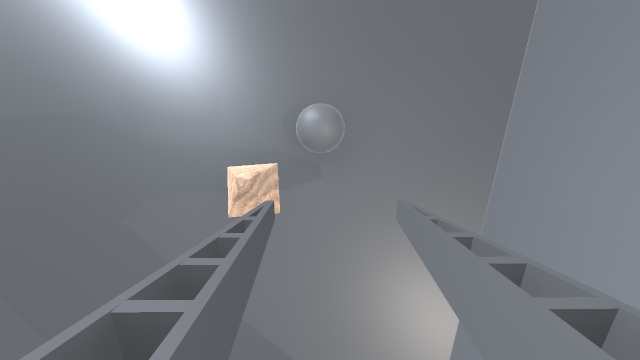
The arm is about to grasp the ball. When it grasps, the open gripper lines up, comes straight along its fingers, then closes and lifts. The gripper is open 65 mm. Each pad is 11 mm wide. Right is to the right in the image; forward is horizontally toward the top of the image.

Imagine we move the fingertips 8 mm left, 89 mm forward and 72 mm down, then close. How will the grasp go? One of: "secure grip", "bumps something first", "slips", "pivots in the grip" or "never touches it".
secure grip
